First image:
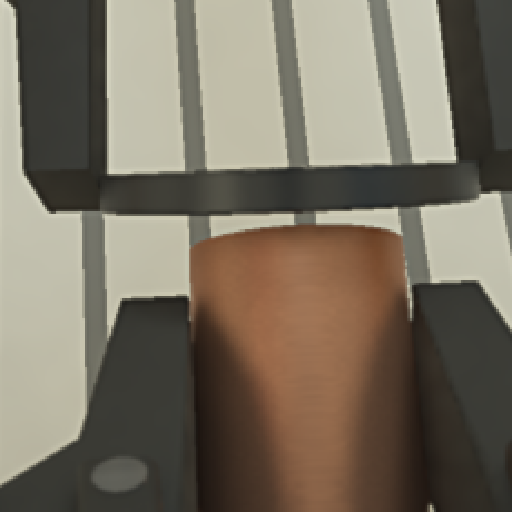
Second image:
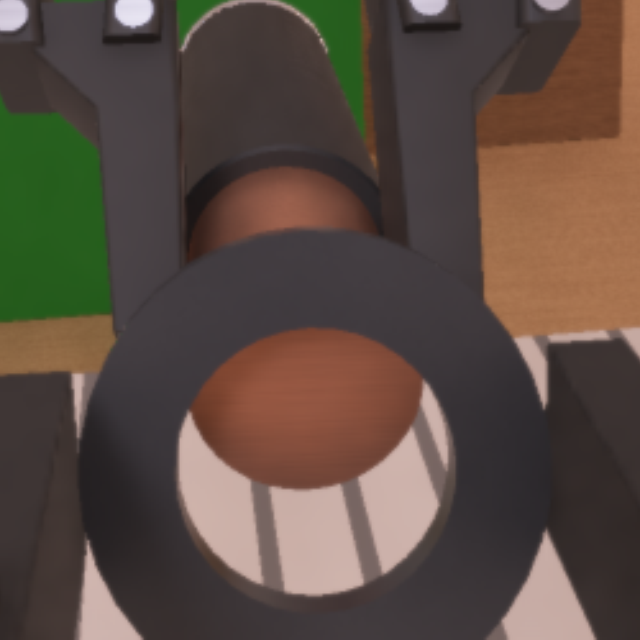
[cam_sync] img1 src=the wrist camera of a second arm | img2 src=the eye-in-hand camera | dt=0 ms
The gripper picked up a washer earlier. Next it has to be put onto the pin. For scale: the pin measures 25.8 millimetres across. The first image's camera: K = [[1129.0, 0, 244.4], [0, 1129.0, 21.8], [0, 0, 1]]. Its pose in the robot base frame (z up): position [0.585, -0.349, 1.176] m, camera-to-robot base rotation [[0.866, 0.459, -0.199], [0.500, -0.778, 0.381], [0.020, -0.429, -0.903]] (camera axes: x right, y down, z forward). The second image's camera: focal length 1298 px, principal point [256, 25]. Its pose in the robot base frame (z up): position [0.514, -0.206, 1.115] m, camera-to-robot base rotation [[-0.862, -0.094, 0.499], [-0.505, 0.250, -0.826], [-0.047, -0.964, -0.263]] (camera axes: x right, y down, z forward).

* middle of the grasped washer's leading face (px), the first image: [289, 205]
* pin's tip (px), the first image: [295, 247]
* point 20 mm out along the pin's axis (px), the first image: [285, 90]
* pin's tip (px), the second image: [305, 382]
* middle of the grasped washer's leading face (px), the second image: [312, 456]
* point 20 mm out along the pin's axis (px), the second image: [322, 485]
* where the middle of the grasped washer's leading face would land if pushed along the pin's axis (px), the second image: [307, 425]
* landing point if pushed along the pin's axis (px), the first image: [292, 255]
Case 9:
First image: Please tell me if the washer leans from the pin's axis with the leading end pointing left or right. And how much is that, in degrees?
left, 1°
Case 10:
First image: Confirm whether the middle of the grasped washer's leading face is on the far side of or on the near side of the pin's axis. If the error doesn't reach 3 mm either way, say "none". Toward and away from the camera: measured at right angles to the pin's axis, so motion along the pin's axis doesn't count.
far side
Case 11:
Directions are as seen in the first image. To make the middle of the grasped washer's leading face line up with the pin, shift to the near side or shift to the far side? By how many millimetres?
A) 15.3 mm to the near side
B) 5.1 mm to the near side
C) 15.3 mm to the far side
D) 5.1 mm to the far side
B
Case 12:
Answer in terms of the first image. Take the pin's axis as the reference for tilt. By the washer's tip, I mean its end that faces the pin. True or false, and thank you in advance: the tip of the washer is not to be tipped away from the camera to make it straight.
True
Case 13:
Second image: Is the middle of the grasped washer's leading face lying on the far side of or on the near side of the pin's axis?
far side
